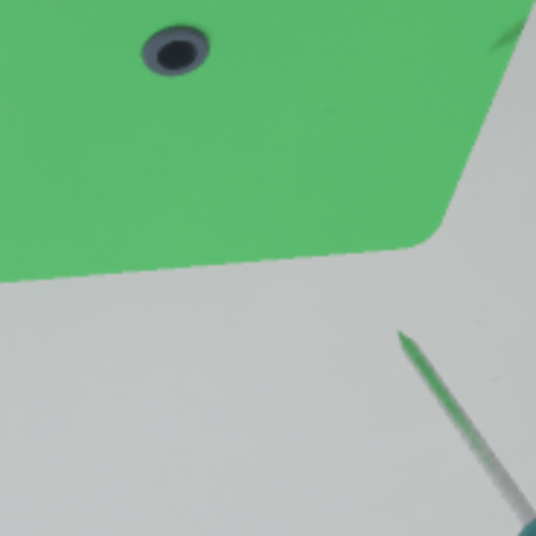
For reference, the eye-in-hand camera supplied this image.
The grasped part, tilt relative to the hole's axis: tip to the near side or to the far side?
Far side
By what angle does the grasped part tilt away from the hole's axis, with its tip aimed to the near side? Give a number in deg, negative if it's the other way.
-4.7
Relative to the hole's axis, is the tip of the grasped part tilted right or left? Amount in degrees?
Left, 9.9°
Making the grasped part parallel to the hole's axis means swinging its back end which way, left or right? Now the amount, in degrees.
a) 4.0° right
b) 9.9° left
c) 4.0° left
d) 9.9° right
b
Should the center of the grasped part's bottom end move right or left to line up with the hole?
Left
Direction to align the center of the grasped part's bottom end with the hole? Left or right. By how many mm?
Left, 14.1 mm
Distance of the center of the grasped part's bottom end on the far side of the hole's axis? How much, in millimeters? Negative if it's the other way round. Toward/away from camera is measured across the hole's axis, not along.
32.6
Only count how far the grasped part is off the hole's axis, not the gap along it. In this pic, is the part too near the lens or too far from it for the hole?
Too far
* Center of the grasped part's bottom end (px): [398, 331]
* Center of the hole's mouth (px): [177, 55]
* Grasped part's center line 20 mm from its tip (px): [469, 433]
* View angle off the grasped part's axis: 53.5°
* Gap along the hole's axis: 30.8 mm
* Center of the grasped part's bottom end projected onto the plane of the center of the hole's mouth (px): [333, 170]
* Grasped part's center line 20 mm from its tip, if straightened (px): [446, 451]
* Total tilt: 11.0°
